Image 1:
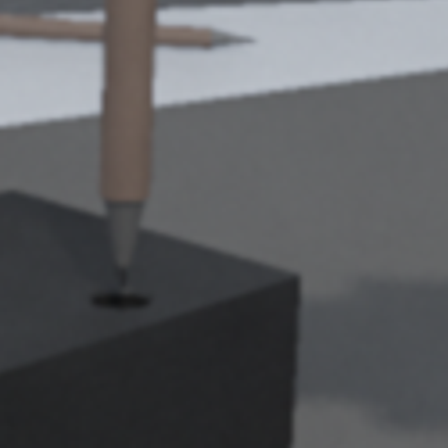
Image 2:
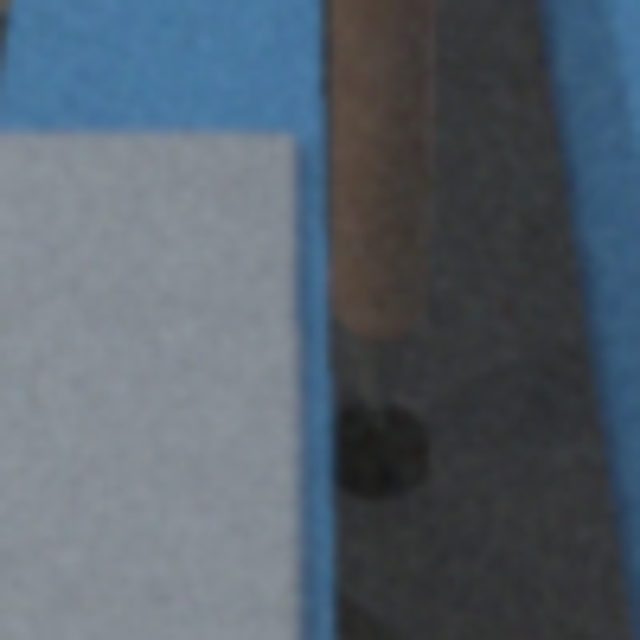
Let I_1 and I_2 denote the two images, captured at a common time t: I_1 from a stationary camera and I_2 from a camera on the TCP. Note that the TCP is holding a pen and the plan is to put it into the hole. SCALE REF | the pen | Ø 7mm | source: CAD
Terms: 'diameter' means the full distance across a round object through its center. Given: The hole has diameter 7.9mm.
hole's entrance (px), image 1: [121, 298]
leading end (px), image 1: [121, 287]
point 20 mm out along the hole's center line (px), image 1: [125, 159]
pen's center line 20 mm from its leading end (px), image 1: [126, 148]
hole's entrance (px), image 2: [376, 443]
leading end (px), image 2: [377, 428]
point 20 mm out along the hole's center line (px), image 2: [380, 243]
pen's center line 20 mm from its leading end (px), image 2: [380, 227]
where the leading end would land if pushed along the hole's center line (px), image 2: [376, 443]
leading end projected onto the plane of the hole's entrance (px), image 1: [121, 298]
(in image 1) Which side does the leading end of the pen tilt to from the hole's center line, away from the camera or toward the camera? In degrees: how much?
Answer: 0 degrees
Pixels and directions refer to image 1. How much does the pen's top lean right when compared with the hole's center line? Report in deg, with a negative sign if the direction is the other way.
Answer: 0
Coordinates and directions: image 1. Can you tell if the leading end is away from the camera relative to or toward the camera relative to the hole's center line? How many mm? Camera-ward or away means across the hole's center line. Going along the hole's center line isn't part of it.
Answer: 0.0 mm
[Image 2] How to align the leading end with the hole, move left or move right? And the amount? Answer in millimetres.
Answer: 0.1 mm left
